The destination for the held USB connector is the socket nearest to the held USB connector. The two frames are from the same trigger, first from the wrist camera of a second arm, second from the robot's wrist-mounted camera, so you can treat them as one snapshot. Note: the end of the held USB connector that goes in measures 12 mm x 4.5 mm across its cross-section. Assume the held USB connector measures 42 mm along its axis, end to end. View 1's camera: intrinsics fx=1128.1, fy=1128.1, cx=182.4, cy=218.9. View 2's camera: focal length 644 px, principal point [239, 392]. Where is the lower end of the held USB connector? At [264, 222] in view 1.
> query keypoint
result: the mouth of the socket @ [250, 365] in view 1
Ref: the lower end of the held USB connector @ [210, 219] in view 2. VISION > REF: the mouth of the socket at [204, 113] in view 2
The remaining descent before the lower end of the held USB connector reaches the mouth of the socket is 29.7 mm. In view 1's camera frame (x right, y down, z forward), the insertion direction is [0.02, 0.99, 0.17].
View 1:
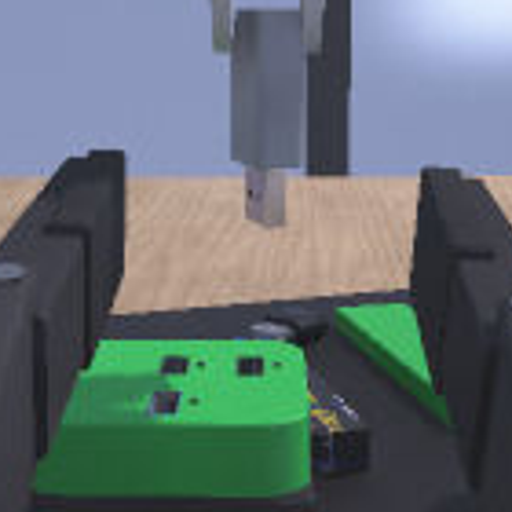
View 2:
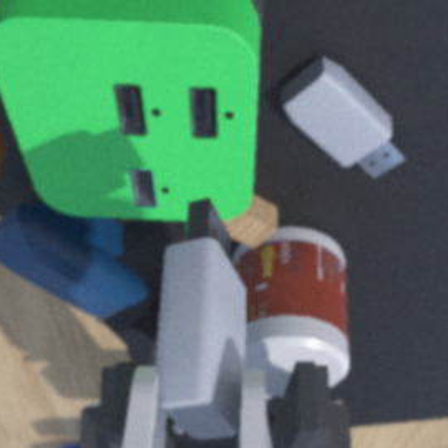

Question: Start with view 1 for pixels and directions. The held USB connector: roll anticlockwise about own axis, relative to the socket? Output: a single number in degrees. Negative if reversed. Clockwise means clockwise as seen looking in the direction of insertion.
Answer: +20
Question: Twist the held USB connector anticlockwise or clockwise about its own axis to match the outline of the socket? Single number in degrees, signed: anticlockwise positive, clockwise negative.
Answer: -20
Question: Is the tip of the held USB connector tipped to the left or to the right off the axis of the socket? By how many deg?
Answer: left, 1 degree
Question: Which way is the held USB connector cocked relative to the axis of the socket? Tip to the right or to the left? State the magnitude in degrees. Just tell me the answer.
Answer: left, 1 degree
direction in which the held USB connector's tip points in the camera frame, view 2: [0.02, -0.90, 0.44]
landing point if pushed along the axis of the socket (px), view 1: [265, 364]
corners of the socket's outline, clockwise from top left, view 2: [190, 87], [215, 88], [216, 137], [193, 136]
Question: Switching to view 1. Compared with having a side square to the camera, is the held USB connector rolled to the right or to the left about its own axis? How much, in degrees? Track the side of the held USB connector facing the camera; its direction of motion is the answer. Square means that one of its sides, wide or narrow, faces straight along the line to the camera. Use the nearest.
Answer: Hard to tell from this view: probably between 13 degrees right and 42 degrees right. A closer look or another angle would help.
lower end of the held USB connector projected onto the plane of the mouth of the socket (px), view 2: [218, 111]
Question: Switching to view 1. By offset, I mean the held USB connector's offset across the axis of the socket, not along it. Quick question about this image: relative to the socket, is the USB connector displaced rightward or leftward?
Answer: It's displaced rightward.
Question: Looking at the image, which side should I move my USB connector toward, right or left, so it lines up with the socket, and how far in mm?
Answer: Left, 3 mm
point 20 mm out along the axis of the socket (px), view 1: [249, 270]
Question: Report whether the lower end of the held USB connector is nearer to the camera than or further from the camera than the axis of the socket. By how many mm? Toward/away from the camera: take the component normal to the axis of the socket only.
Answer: further, 1 mm
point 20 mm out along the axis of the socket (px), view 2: [197, 184]
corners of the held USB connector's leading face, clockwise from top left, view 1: [244, 218], [264, 217], [285, 227], [264, 228]
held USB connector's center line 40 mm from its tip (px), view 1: [267, 21]
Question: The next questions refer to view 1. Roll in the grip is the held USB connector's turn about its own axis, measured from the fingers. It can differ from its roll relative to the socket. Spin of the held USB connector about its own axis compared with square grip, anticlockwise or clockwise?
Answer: anticlockwise
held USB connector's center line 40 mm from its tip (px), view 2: [200, 407]
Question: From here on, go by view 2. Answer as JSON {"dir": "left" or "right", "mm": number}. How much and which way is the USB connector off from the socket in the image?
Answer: {"dir": "right", "mm": 3}
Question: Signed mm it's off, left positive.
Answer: -3 mm
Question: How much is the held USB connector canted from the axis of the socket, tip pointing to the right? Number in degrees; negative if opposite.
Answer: -1
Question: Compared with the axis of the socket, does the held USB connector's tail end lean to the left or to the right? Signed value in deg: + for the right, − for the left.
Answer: +1
